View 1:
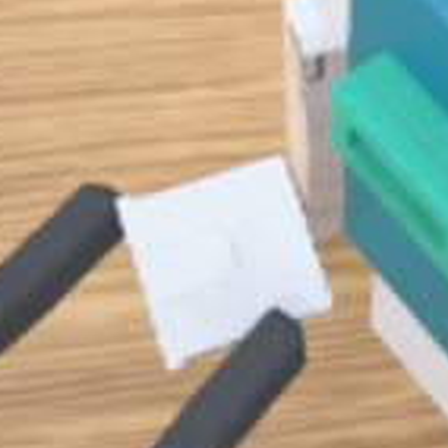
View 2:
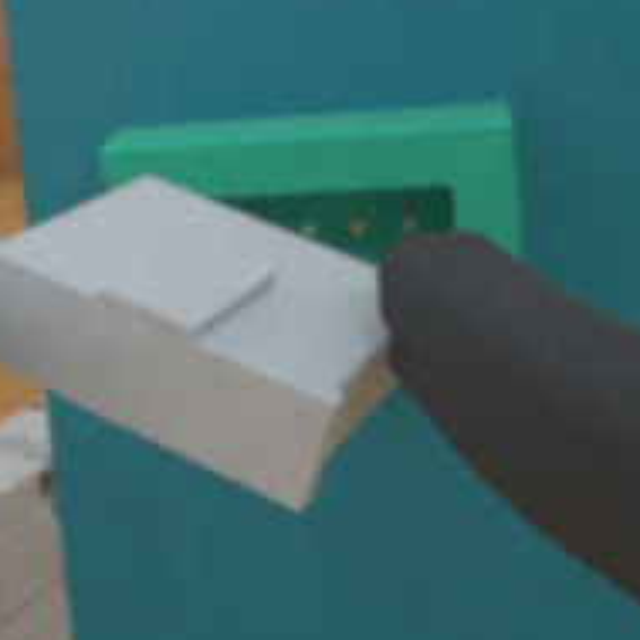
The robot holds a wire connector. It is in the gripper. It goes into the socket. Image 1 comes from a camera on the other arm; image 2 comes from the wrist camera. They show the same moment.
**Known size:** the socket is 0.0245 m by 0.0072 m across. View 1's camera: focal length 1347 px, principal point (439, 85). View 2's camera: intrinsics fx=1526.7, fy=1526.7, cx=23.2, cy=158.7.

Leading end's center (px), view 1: (306, 232)
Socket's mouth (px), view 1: (395, 189)
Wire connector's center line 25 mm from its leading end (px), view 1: (142, 286)
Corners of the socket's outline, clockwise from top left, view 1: (348, 123), (447, 233), (443, 256), (347, 147)
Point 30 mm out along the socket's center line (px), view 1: (233, 294)
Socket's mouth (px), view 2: (307, 233)
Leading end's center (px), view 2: (272, 269)
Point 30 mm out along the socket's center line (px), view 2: (280, 333)
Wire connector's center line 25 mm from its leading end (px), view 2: (127, 370)
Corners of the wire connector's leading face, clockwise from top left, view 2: (144, 172), (437, 291), (409, 372), (124, 249)
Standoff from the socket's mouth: 16 mm
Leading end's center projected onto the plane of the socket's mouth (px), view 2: (287, 224)
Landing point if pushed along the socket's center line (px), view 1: (389, 178)
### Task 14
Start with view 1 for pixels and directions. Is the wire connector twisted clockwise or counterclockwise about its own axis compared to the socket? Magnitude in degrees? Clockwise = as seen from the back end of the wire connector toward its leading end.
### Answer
Clockwise, 22°
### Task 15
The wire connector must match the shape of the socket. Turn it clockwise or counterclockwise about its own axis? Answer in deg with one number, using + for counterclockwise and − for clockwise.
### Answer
22
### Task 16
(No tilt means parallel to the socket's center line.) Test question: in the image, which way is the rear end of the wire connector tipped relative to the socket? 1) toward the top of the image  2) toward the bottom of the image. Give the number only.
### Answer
1
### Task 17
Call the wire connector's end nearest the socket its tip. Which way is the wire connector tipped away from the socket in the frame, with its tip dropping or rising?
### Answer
dropping
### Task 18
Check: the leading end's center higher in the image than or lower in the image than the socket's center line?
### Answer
Higher
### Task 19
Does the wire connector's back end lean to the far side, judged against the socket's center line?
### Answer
Yes
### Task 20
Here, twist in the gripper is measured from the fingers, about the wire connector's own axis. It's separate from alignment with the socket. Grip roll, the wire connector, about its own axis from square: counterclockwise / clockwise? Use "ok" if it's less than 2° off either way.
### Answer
Clockwise
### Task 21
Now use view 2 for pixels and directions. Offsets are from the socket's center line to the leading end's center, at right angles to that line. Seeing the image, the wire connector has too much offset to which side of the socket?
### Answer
The left
